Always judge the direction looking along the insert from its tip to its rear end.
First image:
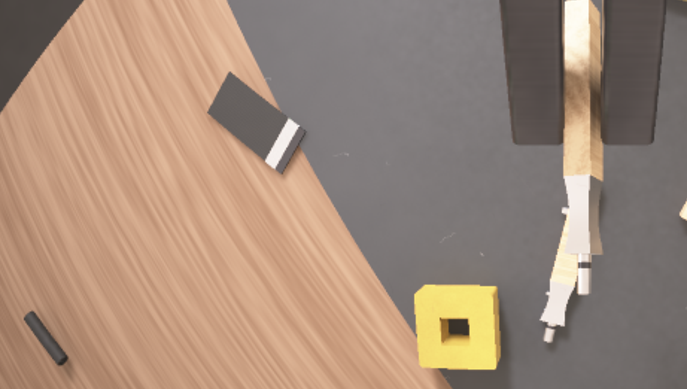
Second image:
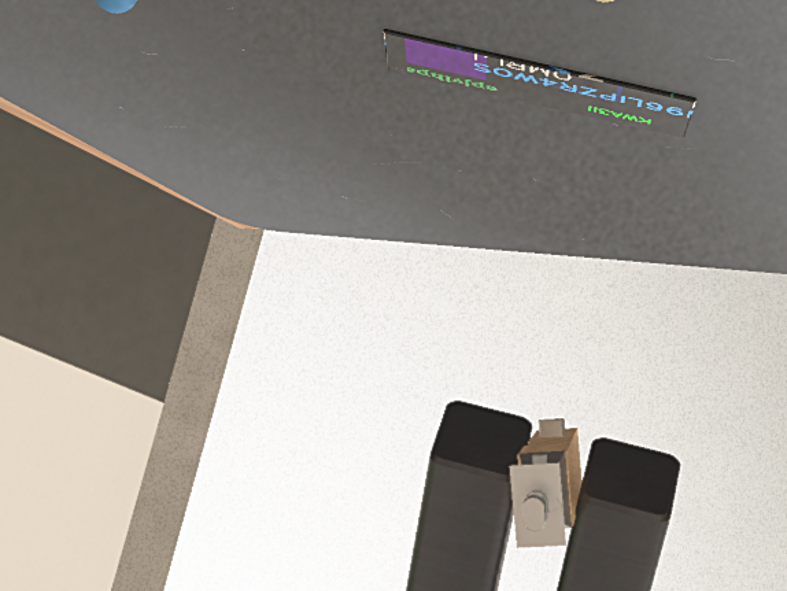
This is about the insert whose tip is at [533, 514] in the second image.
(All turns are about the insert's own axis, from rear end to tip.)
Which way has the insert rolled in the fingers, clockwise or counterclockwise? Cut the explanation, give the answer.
Counterclockwise
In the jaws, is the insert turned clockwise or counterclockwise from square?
Counterclockwise
